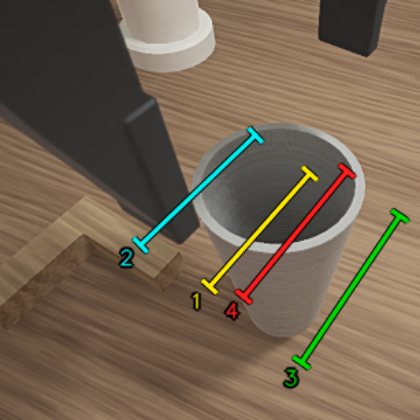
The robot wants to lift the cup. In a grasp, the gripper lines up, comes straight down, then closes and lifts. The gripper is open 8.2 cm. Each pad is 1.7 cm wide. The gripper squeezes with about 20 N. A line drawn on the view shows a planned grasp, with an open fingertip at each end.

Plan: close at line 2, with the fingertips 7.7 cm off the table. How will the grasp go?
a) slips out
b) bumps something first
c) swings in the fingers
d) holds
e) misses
e
